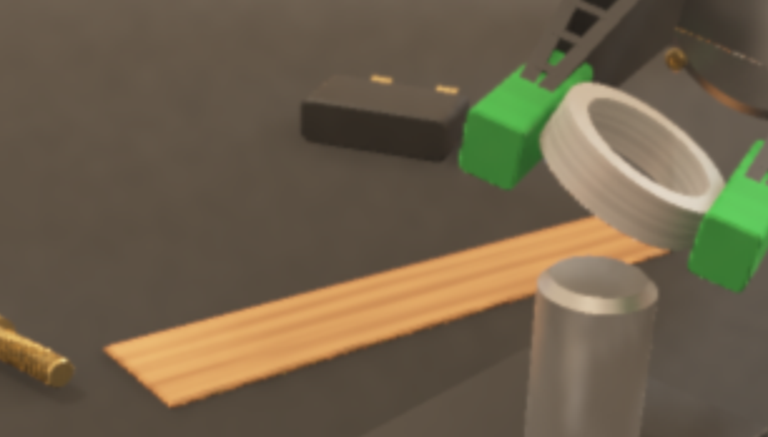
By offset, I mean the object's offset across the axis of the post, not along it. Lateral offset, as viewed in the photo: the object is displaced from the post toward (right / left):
Right

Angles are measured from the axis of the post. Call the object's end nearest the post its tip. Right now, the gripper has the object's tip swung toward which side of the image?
Left

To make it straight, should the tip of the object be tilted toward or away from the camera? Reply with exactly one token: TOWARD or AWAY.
TOWARD
